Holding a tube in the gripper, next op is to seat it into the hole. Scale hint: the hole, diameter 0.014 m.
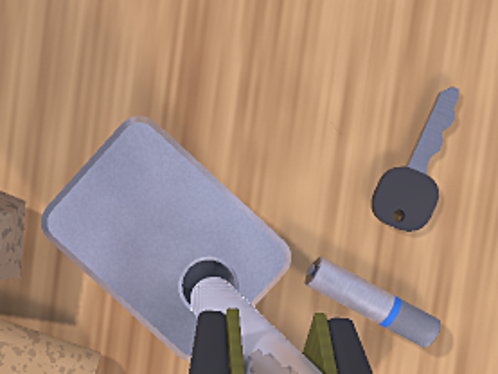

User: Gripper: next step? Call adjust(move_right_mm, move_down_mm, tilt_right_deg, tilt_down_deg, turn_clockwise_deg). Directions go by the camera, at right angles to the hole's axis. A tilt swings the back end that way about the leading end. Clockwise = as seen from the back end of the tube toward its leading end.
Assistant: adjust(0.8, -0.9, 0, 0, 0)
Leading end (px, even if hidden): (213, 299)
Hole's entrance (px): (208, 286)
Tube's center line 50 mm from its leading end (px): (242, 337)
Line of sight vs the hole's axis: 9.8°
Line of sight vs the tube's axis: 10.2°
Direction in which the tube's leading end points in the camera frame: [-0.01, -0.09, 1.00]
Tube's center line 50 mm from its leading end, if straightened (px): (243, 339)
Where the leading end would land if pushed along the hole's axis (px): (205, 289)
